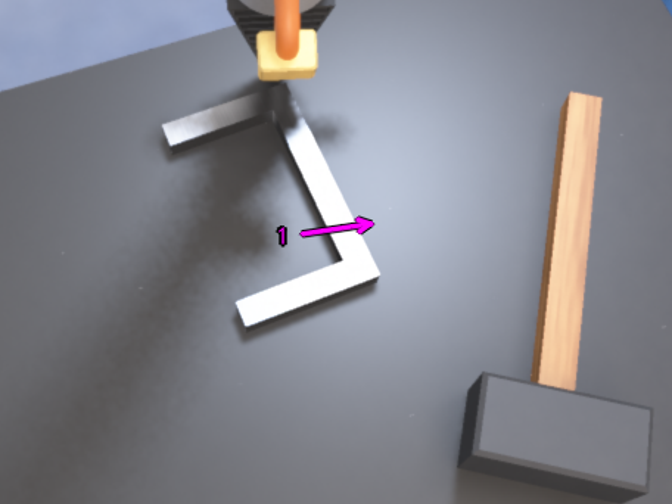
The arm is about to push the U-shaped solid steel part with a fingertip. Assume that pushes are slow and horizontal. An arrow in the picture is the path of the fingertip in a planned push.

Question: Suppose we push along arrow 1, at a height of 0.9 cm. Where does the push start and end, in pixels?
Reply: From (302, 233) to (370, 223)

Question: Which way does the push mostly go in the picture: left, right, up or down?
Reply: right

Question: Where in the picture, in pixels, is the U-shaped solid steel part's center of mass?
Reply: (287, 194)

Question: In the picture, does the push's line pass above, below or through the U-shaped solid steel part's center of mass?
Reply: Below it

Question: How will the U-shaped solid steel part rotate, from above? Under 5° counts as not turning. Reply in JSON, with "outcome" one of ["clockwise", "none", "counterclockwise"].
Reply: {"outcome": "counterclockwise"}
